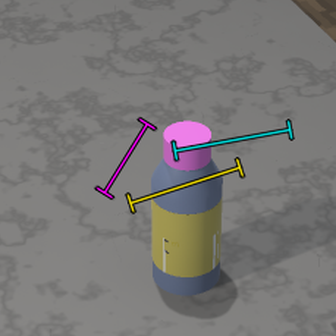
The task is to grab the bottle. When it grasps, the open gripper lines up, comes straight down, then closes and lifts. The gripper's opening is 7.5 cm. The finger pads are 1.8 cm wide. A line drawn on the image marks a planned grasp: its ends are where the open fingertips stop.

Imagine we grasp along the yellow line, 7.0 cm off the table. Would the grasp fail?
No.
